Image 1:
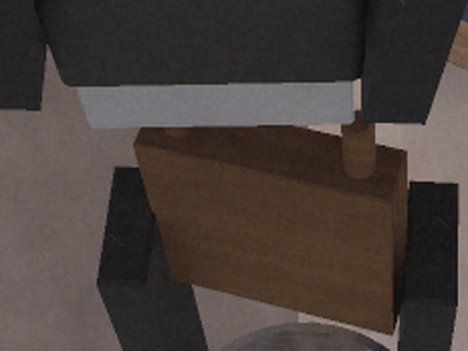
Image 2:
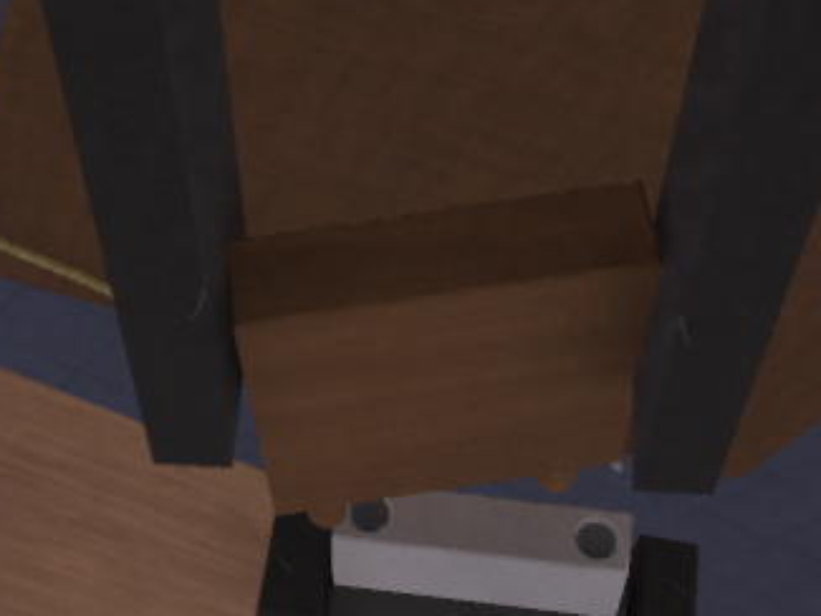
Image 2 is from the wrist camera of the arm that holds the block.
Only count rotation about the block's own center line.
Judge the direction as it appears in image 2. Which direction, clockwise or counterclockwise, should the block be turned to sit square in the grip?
Clockwise
